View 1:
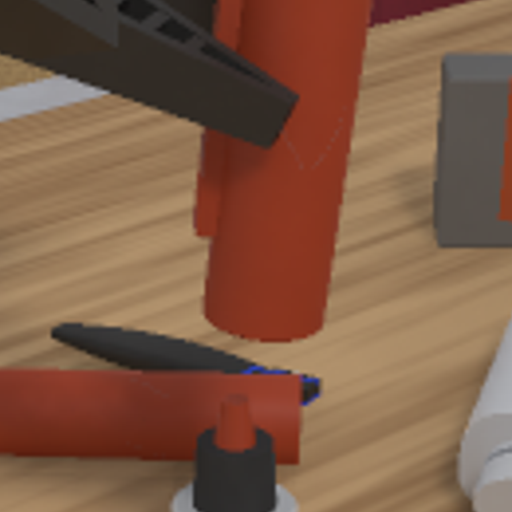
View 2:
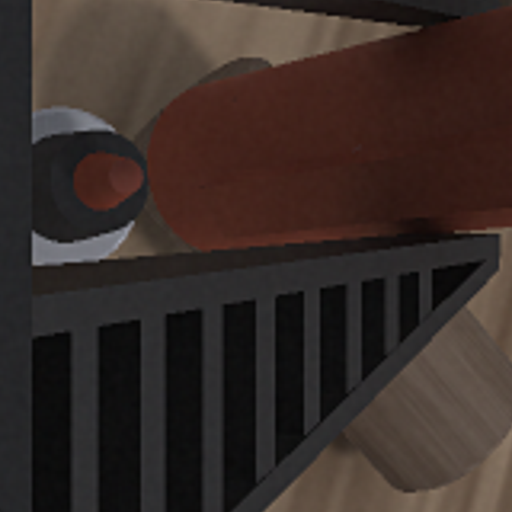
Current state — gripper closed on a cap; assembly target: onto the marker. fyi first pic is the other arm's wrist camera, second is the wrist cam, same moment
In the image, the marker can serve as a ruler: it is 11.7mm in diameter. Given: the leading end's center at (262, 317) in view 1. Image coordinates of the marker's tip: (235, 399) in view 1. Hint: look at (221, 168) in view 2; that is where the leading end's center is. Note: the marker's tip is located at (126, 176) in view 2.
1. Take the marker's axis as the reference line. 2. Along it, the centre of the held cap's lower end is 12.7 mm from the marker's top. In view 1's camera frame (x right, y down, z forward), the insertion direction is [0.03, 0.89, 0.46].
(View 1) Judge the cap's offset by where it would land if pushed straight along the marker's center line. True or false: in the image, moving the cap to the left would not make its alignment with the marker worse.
True

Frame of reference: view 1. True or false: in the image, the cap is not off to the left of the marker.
True

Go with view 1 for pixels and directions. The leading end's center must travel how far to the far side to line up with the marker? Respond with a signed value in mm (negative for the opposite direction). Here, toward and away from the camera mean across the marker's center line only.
2

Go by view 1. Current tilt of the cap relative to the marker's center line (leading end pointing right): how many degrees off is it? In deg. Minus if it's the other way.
-6

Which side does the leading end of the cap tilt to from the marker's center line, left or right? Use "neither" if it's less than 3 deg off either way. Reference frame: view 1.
Left

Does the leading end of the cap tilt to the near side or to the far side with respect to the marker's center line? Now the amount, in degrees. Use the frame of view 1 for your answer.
2 deg to the far side

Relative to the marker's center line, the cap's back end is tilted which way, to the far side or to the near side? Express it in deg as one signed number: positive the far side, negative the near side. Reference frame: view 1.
-2
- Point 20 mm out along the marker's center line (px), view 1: (237, 259)
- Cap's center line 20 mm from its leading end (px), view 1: (281, 171)
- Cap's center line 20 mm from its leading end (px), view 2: (355, 145)
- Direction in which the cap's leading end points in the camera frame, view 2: [-0.67, 0.10, 0.74]
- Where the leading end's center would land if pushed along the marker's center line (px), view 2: (162, 179)
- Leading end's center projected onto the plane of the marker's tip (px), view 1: (261, 405)
